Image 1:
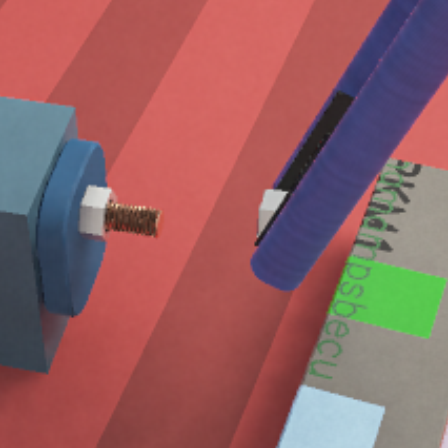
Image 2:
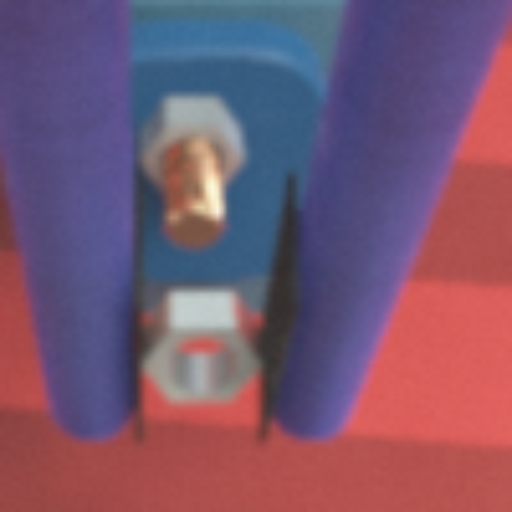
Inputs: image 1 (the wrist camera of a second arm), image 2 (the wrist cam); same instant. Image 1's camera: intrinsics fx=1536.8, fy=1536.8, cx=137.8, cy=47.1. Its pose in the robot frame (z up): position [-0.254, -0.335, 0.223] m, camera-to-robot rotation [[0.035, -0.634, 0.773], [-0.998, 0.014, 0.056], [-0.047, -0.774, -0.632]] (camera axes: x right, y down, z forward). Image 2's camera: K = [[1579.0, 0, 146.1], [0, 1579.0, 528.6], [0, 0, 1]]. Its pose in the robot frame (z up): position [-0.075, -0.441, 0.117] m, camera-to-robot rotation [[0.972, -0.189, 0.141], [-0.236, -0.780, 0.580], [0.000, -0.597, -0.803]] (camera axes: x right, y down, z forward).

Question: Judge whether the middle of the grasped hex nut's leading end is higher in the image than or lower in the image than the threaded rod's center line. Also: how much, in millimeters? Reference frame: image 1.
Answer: higher, 4.5 mm
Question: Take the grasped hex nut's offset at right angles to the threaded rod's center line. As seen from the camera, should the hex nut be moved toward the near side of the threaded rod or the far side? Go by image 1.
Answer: far
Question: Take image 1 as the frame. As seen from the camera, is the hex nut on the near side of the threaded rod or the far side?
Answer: near
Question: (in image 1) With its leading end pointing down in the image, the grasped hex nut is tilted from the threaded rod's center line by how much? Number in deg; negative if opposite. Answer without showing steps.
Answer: 1
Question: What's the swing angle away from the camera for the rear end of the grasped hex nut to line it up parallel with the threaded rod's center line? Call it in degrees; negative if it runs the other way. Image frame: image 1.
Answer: 2
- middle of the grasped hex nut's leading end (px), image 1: (262, 216)
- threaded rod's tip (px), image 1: (160, 224)
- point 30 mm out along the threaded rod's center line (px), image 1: (310, 248)
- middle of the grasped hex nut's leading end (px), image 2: (200, 327)
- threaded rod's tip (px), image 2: (194, 229)
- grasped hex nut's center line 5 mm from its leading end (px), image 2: (202, 365)
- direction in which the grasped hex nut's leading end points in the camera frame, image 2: [0.00, -0.78, 0.63]
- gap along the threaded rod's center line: 20.6 mm
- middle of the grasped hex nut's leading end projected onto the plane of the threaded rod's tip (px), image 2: (194, 179)
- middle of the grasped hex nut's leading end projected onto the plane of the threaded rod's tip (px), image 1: (159, 200)
